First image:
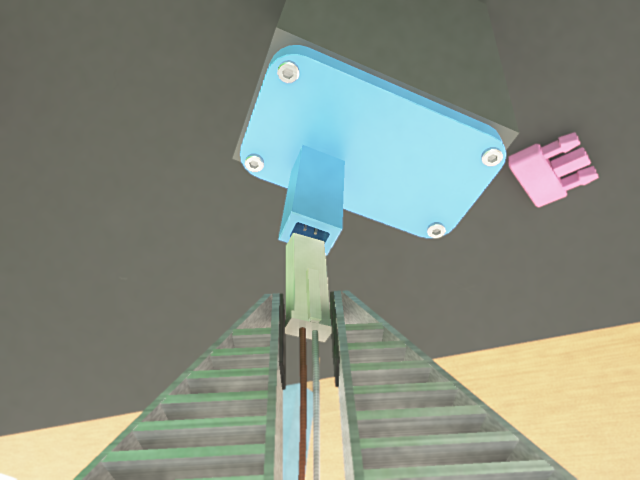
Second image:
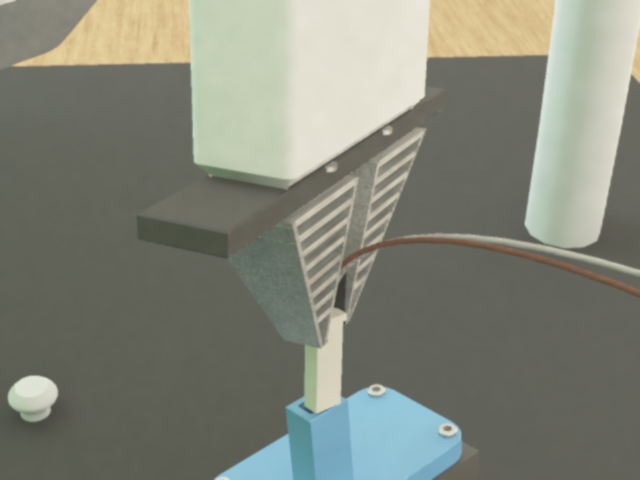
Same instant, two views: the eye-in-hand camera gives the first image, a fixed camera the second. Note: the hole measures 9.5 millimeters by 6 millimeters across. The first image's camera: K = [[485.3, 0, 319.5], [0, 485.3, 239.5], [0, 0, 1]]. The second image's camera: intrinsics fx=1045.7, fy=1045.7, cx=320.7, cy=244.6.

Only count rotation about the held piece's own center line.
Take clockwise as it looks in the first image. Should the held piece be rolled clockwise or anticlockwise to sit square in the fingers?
Anticlockwise
